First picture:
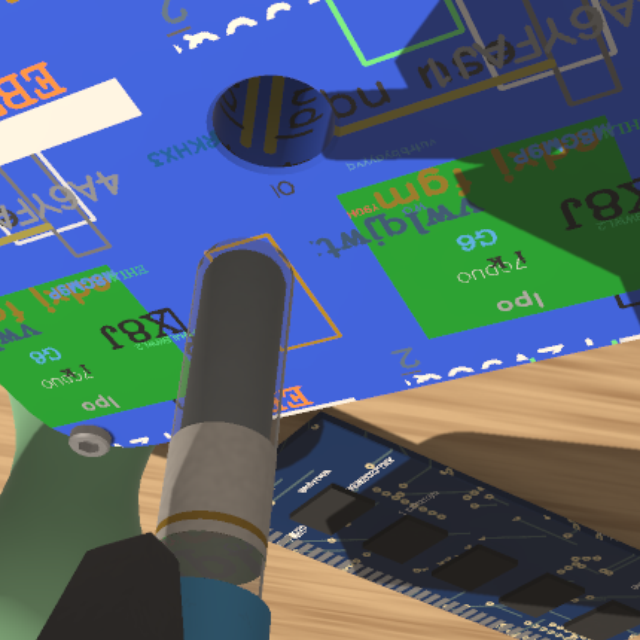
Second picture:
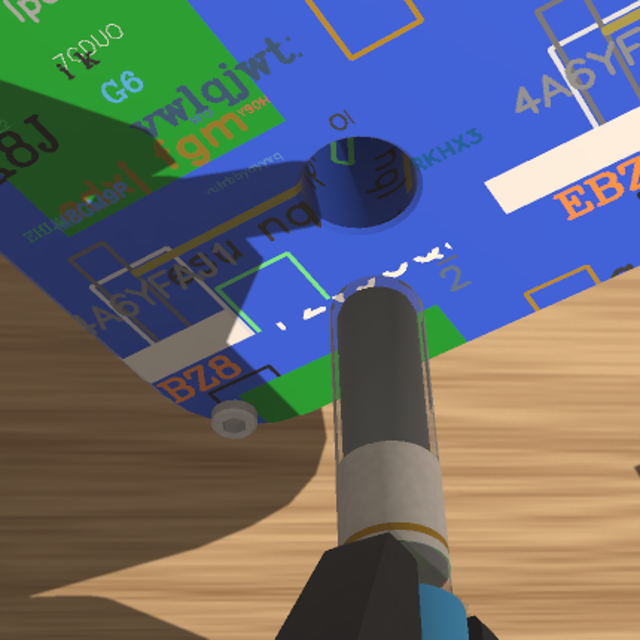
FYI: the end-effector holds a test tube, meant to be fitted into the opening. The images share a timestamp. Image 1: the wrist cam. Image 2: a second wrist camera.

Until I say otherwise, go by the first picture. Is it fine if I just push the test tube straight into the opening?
Yes. It's lined up and straight, so guide it straight in.
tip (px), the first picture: [246, 267]
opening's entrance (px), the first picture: [273, 126]
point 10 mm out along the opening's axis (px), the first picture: [262, 208]
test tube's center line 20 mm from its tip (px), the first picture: [220, 467]
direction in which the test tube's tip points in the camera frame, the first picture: [0.13, -0.83, 0.54]
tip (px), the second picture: [376, 306]
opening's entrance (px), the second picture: [359, 187]
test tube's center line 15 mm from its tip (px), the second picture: [385, 438]
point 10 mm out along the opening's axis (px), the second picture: [364, 259]
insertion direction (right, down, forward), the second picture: [-0.06, -0.77, 0.63]
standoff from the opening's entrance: 16.4 mm
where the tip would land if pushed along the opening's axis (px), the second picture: [367, 183]
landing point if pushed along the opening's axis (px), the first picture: [264, 129]
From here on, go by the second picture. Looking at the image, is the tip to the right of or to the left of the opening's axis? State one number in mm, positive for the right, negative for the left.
0.8
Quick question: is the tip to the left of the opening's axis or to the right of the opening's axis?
right
